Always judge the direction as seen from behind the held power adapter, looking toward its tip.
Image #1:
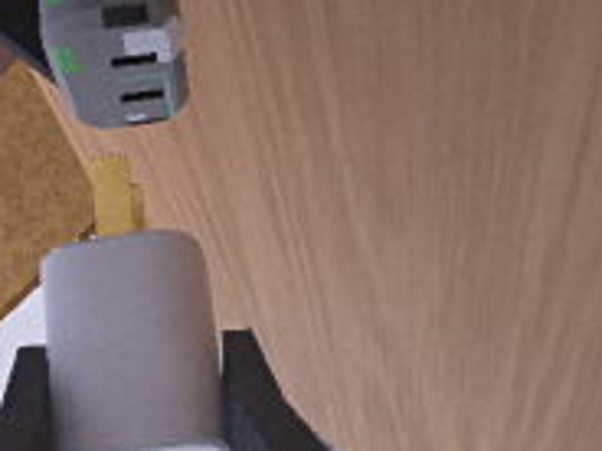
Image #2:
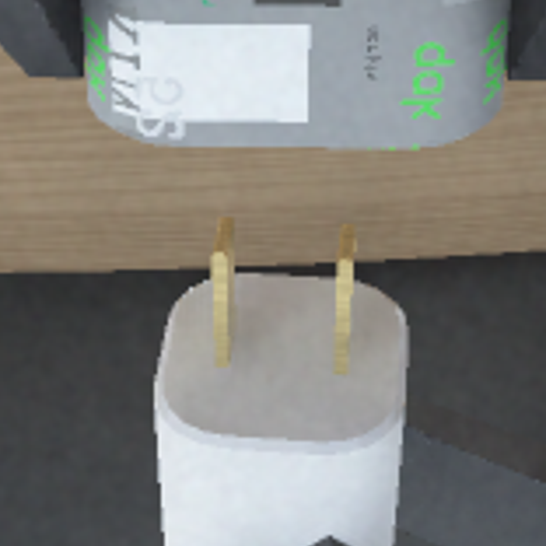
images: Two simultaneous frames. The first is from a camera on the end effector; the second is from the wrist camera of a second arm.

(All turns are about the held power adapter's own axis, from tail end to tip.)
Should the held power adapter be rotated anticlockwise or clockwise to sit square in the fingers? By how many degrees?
10° clockwise
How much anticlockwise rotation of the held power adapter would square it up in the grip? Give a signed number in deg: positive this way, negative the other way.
-10
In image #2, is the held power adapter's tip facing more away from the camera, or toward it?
toward
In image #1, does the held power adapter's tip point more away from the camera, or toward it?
away
